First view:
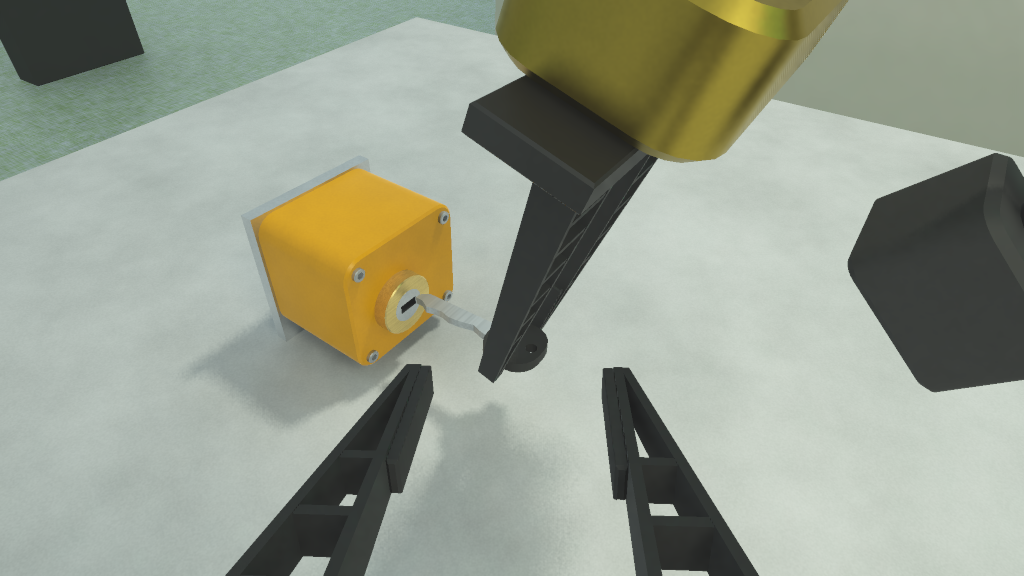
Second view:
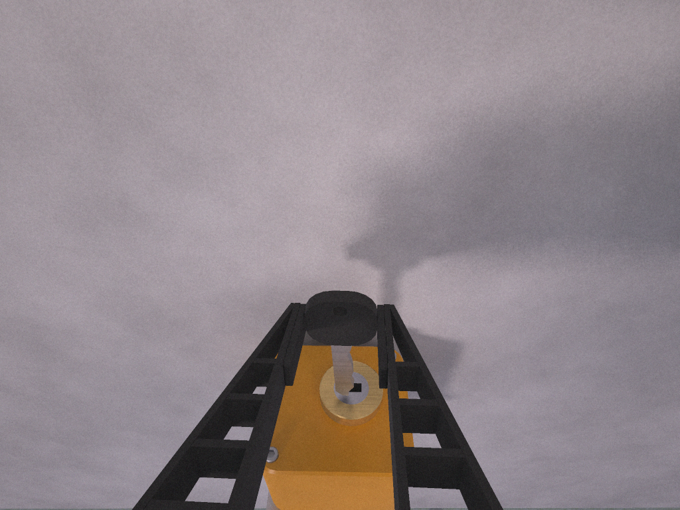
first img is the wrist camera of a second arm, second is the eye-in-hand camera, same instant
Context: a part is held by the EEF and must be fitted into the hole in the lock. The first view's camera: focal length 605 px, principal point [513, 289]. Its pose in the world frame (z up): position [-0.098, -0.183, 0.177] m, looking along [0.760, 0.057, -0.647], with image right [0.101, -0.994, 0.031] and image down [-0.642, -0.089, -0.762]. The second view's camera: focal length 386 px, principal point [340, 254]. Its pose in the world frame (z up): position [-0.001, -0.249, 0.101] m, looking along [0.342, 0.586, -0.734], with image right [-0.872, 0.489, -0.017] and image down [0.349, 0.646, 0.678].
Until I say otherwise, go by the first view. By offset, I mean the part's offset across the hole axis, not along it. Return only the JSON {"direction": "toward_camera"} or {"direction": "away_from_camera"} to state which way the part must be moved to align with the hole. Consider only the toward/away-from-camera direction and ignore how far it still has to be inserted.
{"direction": "away_from_camera"}
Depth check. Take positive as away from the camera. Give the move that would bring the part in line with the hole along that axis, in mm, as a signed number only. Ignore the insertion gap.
+1
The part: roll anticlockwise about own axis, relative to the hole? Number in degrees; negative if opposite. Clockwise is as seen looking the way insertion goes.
-2.1
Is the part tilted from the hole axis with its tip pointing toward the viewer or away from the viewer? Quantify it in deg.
toward, 1.3°
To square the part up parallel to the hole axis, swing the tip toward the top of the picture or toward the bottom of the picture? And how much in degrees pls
up, 2.3°
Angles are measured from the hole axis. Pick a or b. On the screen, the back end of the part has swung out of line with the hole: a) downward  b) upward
b
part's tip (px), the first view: [418, 298]
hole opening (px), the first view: [408, 305]
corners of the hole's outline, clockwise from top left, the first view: [400, 307], [415, 295], [415, 303], [401, 314]
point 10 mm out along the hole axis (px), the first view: [429, 316]
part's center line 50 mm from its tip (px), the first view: [538, 355]
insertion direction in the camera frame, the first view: [-0.82, -0.39, 0.42]
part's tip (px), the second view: [345, 391]
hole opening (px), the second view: [351, 387]
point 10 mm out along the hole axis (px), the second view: [351, 373]
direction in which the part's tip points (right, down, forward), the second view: [0.04, 0.73, 0.68]
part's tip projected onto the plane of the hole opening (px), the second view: [345, 396]
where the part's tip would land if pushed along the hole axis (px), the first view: [411, 295]
